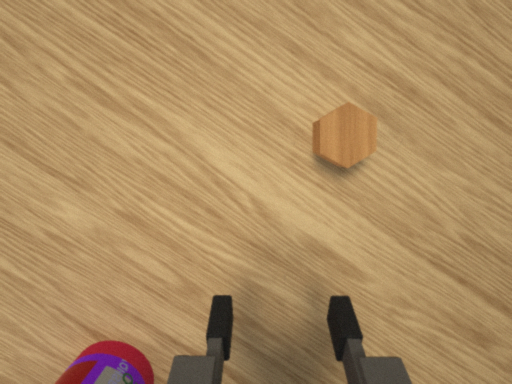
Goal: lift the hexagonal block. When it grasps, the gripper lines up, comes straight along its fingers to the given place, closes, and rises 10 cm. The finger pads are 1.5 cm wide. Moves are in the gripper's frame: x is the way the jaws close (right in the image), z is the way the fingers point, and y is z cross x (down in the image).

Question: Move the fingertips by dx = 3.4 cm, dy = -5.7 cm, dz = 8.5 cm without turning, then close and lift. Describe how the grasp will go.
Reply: A finger hits the hexagonal block on the way in.
